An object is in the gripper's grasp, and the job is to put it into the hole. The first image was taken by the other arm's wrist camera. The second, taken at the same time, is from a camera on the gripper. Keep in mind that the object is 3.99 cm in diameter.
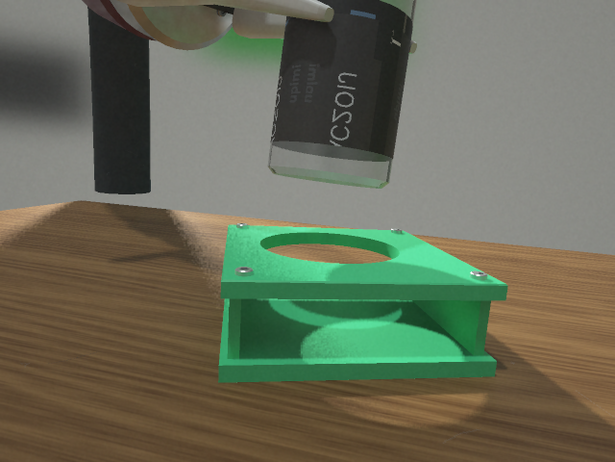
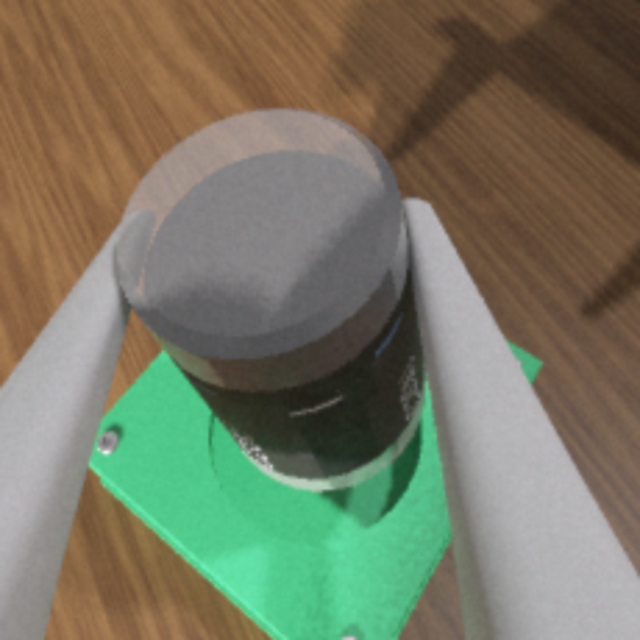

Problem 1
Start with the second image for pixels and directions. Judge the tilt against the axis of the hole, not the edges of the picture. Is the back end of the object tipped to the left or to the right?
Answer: left
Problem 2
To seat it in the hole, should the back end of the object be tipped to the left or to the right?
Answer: right
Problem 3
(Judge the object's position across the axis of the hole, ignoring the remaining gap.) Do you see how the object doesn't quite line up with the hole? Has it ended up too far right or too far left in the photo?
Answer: It's ended up too far right.
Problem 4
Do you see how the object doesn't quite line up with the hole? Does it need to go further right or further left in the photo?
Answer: It needs to go further left.
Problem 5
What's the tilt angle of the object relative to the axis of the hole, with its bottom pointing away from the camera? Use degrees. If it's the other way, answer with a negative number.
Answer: 0
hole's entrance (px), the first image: (329, 245)
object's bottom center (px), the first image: (327, 181)
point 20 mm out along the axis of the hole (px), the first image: (333, 187)
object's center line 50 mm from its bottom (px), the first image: (349, 24)
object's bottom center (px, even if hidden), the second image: (326, 384)
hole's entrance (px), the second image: (315, 423)
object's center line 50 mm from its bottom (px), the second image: (274, 258)
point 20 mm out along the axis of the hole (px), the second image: (311, 387)
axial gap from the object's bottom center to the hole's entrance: 22 mm
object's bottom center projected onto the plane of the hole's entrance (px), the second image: (330, 423)
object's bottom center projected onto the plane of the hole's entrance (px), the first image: (322, 246)
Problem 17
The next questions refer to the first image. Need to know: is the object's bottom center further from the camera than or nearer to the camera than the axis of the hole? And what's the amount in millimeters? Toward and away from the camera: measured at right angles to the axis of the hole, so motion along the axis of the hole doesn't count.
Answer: nearer, 2 mm
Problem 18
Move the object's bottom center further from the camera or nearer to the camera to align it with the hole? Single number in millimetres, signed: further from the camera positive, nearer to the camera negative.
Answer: 2
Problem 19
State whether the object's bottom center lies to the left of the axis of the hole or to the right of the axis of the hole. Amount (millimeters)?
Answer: left, 2 mm
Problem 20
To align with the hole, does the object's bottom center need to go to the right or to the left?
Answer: right
